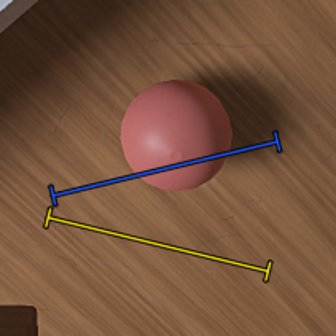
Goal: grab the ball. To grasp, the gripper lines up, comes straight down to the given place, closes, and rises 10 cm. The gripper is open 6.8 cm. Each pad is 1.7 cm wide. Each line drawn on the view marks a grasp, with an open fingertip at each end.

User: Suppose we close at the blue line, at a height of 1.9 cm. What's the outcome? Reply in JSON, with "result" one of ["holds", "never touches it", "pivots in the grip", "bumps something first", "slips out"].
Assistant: {"result": "holds"}
